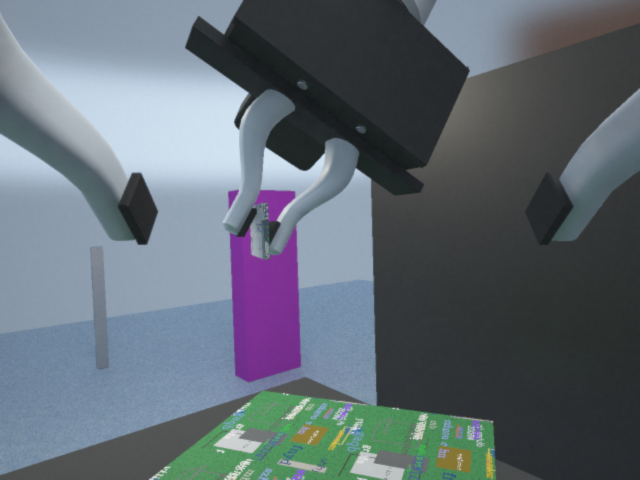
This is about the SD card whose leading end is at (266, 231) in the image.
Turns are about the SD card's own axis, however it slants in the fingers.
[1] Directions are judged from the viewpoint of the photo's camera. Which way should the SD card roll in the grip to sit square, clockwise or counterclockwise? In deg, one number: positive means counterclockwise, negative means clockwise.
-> -31
